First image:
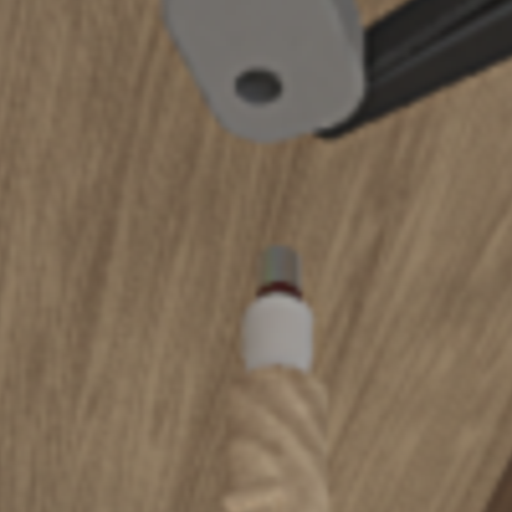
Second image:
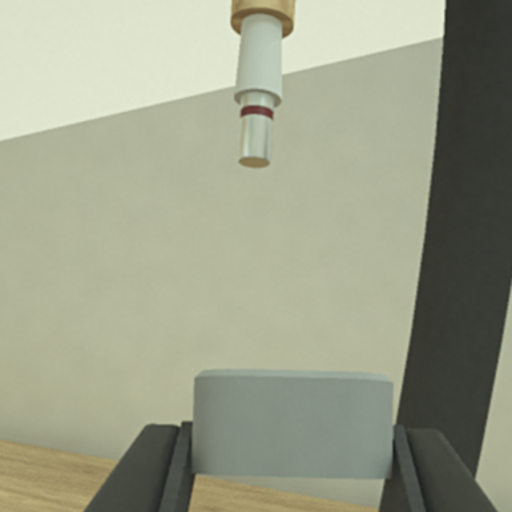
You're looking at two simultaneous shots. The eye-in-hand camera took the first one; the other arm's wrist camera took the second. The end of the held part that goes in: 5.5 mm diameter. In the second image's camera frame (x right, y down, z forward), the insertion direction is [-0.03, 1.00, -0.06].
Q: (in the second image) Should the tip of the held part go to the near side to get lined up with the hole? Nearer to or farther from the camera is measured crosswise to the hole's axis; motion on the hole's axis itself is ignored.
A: no

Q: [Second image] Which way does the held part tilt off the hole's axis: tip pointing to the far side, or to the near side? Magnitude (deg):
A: far side, 1 deg

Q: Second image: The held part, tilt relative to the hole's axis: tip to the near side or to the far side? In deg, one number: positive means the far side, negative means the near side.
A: 1

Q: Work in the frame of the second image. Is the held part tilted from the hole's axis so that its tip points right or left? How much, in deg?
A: left, 2 deg

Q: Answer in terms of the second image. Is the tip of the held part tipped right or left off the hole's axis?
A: left
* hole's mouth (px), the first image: [258, 88]
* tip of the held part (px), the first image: [279, 261]
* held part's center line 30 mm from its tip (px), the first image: [276, 445]
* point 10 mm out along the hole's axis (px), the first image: [255, 130]
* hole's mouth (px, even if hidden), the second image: [261, 376]
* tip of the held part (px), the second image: [254, 162]
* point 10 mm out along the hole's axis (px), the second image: [263, 317]
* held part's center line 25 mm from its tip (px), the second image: [262, 15]
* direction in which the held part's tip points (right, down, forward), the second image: [-0.06, 1.00, -0.04]
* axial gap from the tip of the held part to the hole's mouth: 35 mm
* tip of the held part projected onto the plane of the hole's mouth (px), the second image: [248, 374]
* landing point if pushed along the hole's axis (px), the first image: [285, 93]
